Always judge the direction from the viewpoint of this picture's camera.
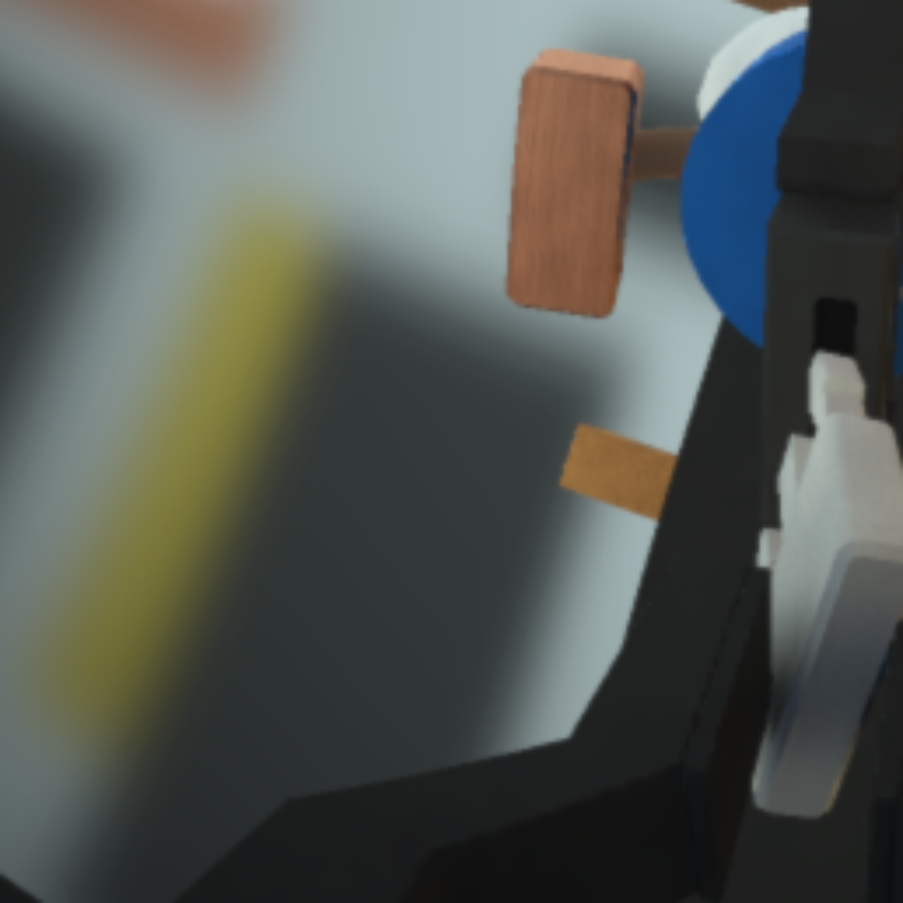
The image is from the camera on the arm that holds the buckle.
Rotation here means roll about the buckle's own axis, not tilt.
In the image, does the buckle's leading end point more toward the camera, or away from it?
away
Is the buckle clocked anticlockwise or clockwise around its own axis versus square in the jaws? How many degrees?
clockwise, 13°
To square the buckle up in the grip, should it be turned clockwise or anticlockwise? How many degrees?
anticlockwise, 13°
